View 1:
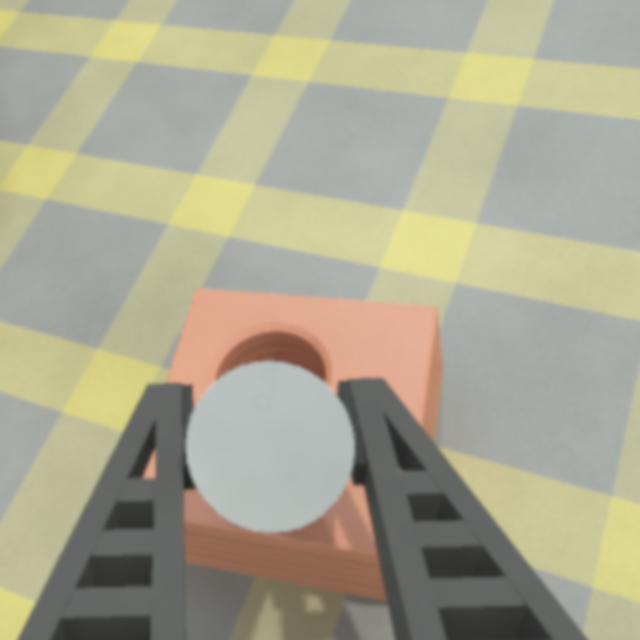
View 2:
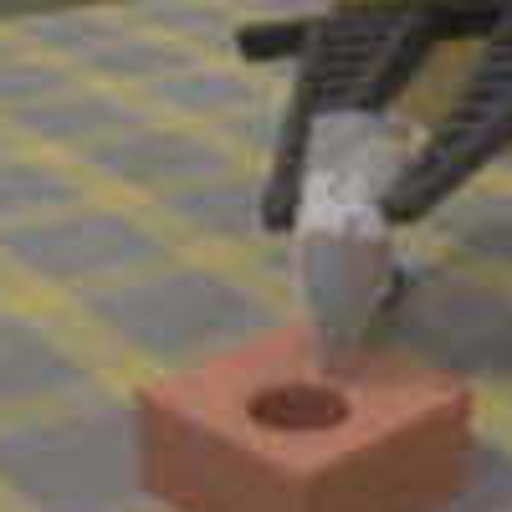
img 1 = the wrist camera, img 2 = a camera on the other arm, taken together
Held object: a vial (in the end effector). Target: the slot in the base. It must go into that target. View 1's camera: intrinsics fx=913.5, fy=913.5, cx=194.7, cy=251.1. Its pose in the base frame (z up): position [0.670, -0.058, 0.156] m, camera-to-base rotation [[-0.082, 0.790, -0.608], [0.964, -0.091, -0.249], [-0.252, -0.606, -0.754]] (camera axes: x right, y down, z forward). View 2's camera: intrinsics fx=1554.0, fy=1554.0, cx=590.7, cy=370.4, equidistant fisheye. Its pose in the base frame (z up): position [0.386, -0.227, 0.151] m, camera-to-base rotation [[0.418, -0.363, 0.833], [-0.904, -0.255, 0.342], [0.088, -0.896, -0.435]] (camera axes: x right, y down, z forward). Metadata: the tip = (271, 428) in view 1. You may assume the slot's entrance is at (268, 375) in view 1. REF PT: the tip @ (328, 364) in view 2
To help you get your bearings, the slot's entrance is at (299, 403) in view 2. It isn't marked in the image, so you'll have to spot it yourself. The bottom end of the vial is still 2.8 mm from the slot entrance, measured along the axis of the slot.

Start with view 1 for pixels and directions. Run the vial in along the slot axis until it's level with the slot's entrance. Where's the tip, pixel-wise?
(274, 436)
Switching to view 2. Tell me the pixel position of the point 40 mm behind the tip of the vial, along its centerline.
(358, 154)
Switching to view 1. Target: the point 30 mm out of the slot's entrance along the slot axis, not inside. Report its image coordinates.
(229, 272)
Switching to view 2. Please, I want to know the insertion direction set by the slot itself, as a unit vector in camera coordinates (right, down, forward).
[-0.09, 0.90, 0.44]
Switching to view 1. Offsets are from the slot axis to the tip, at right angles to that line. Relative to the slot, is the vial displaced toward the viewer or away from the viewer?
Toward the viewer
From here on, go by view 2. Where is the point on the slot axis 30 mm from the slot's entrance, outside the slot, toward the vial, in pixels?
(301, 248)
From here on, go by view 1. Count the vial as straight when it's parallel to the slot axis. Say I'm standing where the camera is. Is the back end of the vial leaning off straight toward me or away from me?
Toward
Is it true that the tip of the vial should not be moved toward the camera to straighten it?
No
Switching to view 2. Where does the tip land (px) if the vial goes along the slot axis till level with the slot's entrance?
(328, 378)
